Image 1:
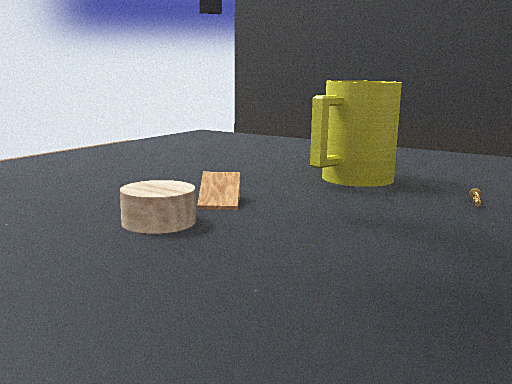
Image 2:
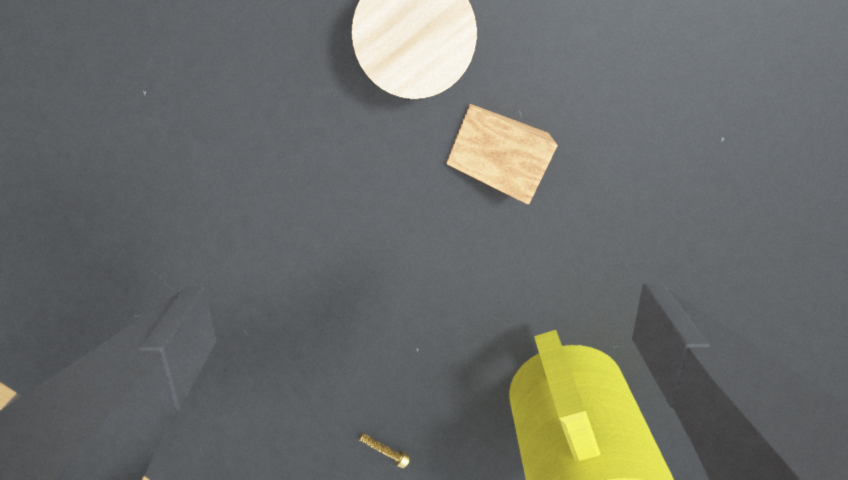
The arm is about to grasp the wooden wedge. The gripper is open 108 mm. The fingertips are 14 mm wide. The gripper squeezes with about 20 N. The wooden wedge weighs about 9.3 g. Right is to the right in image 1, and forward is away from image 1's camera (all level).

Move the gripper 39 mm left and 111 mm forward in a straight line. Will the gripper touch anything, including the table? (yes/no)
no
